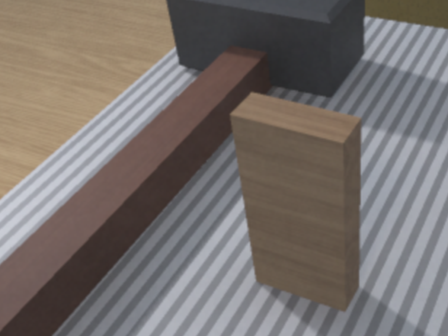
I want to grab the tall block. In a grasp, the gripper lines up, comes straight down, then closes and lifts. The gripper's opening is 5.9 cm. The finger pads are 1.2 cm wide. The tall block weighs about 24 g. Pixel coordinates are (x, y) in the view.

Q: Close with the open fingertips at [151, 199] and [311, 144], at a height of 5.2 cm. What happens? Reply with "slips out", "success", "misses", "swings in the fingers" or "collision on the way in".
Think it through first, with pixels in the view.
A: Way in: clear.
The fingers overlap it by 2.6 cm from their tips.
They meet a corner or a slope.
That's too steep for friction to hold.
Answer: slips out
